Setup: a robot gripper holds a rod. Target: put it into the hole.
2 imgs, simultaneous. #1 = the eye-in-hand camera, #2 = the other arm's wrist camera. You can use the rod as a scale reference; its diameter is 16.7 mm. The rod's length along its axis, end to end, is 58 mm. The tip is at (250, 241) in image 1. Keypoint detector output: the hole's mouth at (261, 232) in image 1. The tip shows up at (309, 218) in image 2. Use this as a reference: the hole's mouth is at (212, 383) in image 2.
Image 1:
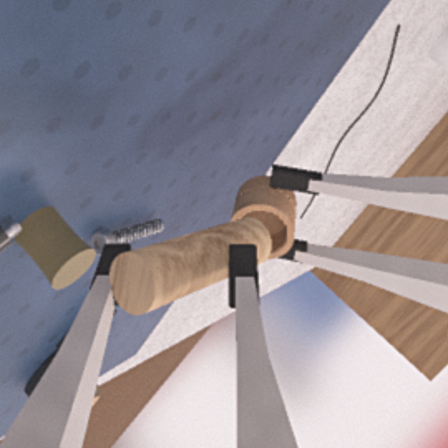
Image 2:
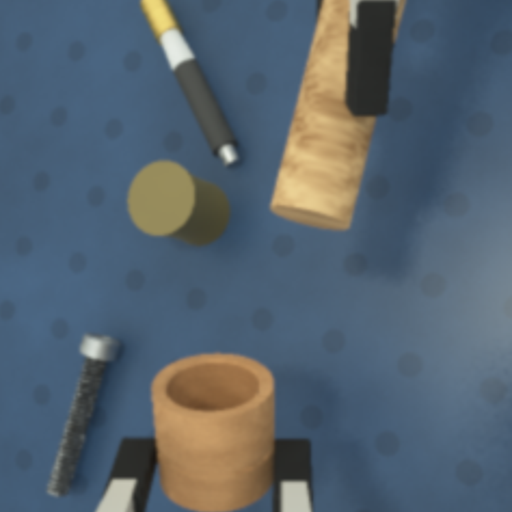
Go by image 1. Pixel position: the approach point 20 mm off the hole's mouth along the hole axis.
(256, 262)
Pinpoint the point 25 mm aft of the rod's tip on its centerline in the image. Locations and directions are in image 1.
(206, 256)
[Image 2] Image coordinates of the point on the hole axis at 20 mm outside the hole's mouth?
(209, 302)
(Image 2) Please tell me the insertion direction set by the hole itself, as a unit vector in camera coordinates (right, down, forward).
[0.02, 0.90, 0.43]
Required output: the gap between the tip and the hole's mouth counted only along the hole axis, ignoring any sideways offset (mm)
37.6 mm
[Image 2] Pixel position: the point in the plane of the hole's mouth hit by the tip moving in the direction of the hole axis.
(307, 375)
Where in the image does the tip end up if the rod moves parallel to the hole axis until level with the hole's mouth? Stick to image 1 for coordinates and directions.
(259, 187)
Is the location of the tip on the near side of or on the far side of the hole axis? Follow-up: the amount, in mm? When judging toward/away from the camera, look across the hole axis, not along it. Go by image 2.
Far side, 2.7 mm
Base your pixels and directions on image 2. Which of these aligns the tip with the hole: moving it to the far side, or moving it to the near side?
Near side
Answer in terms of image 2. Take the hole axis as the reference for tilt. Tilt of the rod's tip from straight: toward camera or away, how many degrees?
Toward, 30°
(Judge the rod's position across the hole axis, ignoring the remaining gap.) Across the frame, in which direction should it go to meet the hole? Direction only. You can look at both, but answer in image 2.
left
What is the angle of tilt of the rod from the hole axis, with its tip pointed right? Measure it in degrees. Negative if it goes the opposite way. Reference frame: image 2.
-15
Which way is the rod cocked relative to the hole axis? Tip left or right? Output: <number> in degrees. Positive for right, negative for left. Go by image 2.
-15
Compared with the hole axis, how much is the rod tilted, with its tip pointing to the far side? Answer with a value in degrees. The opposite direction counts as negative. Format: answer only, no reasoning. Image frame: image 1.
16
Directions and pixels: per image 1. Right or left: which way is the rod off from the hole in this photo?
It's off to the left.
